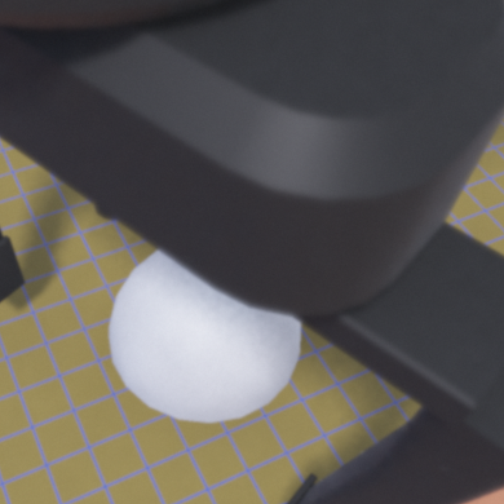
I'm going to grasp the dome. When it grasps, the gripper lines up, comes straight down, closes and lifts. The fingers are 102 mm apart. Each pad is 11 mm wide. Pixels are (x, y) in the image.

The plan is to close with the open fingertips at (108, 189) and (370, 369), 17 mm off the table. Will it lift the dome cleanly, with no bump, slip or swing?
No.
